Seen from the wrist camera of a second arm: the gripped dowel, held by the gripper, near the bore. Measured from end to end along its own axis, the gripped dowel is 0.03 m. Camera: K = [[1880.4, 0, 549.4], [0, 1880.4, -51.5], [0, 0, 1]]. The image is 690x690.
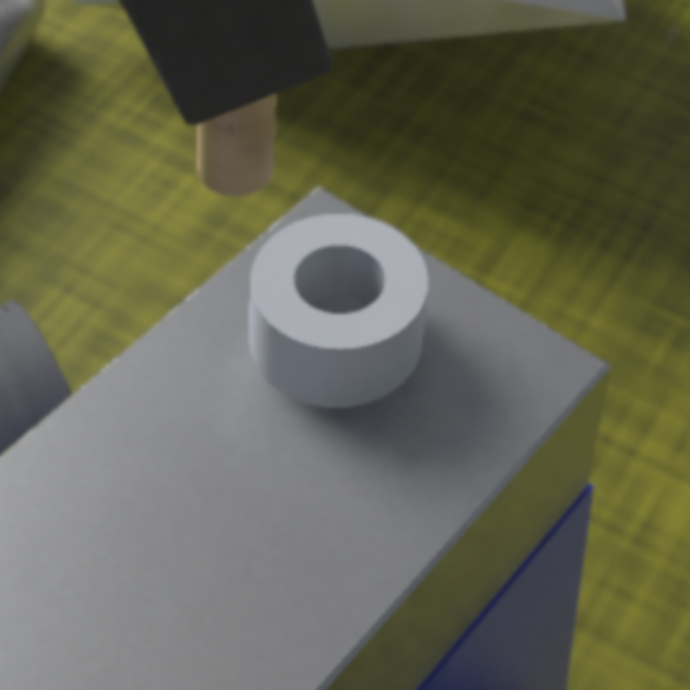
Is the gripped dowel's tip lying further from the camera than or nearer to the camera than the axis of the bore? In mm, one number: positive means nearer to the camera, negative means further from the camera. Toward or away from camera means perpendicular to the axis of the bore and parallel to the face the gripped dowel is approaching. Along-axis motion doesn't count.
3.7

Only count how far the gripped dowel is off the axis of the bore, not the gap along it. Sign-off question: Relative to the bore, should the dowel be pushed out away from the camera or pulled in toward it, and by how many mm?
Out away from the camera, 3.7 mm
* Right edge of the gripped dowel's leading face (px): (263, 176)
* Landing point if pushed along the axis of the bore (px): (235, 312)
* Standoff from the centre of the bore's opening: 16.1 mm
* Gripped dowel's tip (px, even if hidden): (235, 175)
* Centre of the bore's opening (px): (339, 278)

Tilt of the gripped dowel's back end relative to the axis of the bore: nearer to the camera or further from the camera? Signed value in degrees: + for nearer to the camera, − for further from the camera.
0

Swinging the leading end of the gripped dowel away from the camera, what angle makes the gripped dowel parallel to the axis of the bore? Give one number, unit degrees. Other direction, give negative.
0
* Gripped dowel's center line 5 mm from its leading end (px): (236, 129)

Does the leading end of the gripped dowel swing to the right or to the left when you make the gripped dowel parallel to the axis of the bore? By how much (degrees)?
0°

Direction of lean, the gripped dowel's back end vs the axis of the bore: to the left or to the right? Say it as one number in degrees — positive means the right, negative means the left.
0
